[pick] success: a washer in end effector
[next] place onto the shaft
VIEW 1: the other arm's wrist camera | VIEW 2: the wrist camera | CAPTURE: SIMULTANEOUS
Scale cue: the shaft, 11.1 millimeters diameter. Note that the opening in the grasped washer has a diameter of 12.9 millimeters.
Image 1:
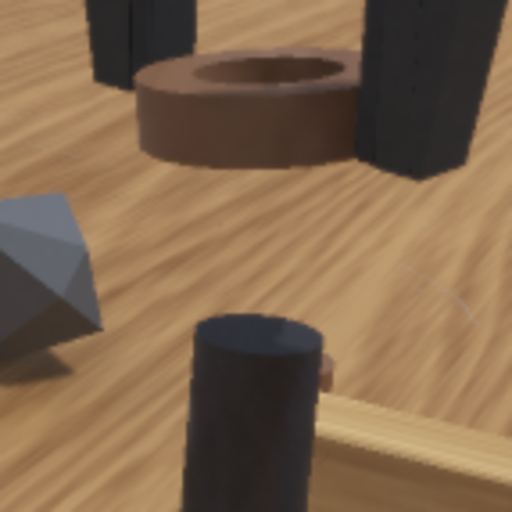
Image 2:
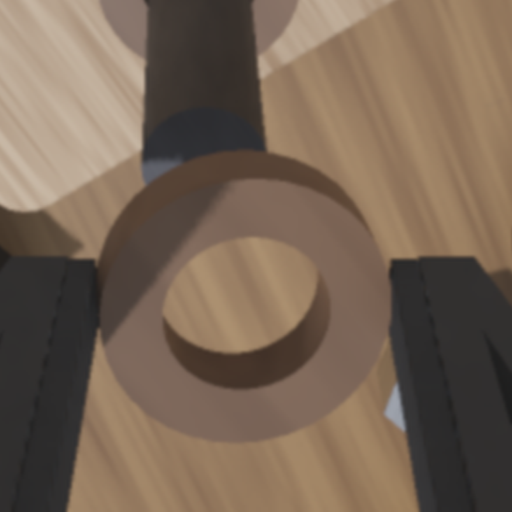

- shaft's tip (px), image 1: [259, 333]
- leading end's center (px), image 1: [270, 140]
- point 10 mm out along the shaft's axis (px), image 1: [269, 219]
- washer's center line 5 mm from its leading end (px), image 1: [268, 81]
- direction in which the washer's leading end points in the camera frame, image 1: [0.05, 0.96, 0.27]
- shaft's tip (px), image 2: [204, 164]
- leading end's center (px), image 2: [237, 280]
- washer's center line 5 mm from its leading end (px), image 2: [245, 309]
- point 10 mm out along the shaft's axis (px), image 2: [206, 220]
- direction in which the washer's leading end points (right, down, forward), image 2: [-0.13, -0.35, 0.93]
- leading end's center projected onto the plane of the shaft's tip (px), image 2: [231, 185]
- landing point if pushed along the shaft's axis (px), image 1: [254, 322]
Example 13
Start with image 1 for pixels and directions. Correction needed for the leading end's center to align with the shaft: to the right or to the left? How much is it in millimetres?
0 mm
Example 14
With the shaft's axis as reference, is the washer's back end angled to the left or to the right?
left
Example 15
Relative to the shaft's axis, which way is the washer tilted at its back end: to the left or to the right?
left
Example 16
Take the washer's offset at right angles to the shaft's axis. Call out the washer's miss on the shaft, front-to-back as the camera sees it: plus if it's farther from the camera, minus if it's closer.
+3 mm
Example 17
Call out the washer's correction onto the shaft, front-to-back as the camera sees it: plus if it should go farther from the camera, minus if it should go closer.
-3 mm
